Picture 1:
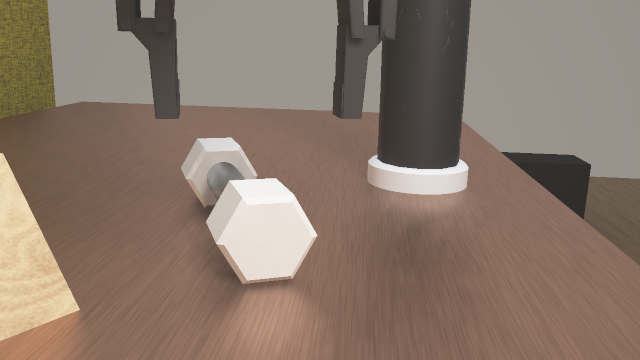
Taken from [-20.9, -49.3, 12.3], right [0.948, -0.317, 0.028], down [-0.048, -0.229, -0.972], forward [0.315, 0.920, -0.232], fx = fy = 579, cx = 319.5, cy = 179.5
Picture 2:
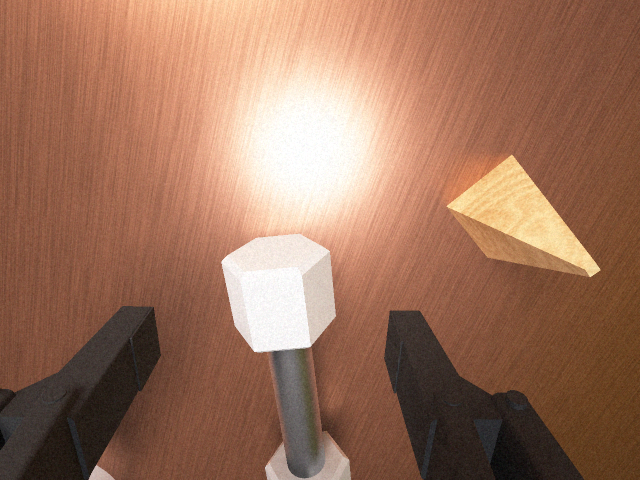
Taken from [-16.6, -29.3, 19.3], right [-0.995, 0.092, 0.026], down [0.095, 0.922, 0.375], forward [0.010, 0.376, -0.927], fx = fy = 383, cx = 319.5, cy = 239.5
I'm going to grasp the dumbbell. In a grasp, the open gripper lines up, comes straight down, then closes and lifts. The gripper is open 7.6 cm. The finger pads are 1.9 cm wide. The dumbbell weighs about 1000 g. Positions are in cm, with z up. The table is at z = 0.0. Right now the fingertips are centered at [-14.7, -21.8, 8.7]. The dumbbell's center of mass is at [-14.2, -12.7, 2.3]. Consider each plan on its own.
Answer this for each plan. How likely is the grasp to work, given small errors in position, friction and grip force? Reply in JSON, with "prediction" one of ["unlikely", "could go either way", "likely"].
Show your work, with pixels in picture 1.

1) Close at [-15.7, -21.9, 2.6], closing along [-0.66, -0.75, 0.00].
Open fingertips: [196, 262] and [274, 217]
Their height above the table: 2.6 cm
Way in: a finger hits the dumbbell at [260, 181].
Answer: {"prediction": "unlikely"}

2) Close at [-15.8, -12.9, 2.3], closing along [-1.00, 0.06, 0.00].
Open fingertips: [151, 200] and [270, 194]
Their height above the table: 2.3 cm
Way in: clear.
The fingers overlap it by 1.2 cm from their tips.
Width at the pads: 2.4 cm
Once gripped, the pads press on it head-on.
Weight: about 1000 g
Center of mass: [235, 195], 0.2 cm horizontally from the middle of where it's gripped
The pads can hold that.
Answer: {"prediction": "likely"}
